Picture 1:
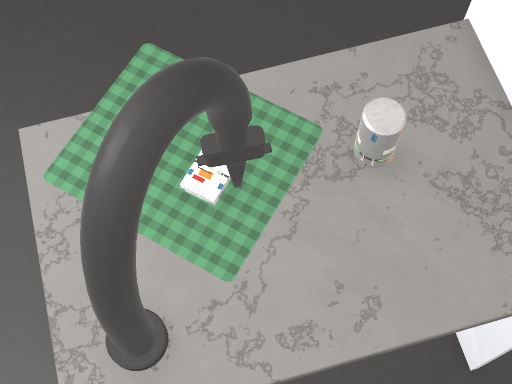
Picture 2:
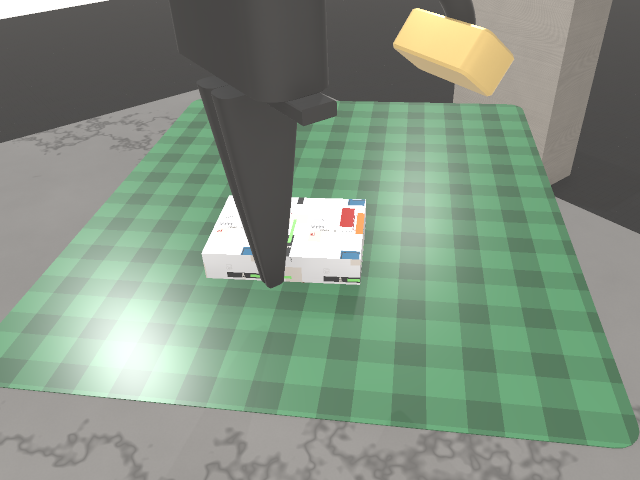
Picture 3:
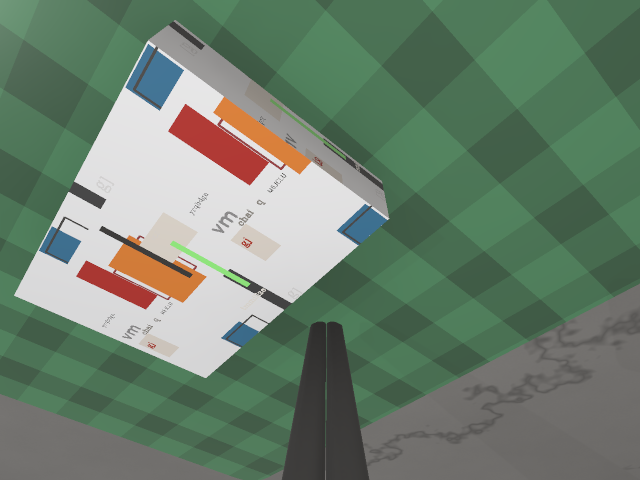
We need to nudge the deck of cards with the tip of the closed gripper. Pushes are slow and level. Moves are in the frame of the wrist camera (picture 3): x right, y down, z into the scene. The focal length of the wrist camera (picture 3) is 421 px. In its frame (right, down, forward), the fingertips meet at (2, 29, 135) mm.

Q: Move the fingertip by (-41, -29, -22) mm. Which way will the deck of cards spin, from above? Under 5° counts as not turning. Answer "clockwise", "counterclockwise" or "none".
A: none
